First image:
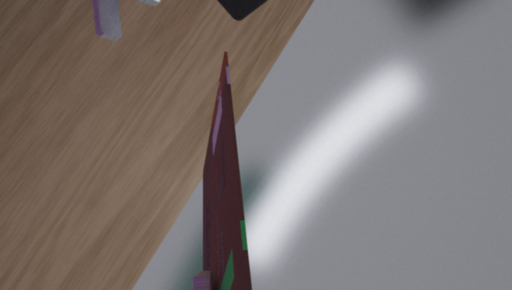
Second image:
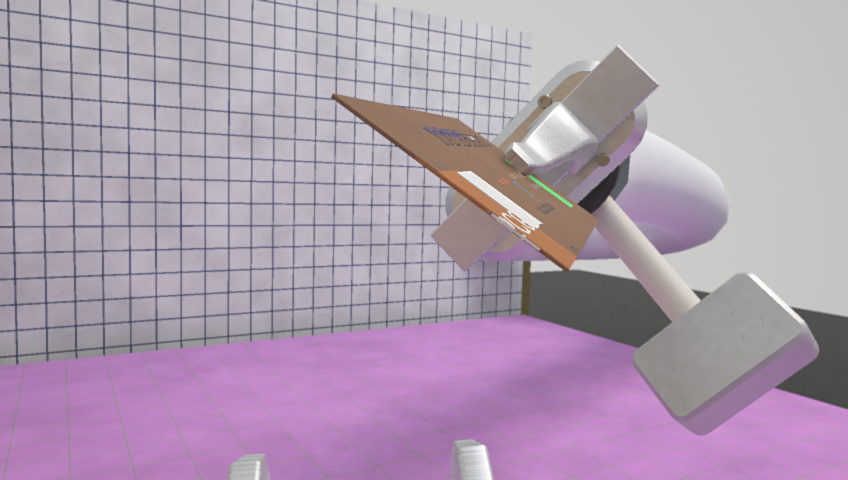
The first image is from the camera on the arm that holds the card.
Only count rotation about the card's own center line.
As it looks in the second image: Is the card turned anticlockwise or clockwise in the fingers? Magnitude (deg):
anticlockwise, 10°
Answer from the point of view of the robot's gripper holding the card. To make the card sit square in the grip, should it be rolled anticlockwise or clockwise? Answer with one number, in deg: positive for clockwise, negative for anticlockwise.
-10
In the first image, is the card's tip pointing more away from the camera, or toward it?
away
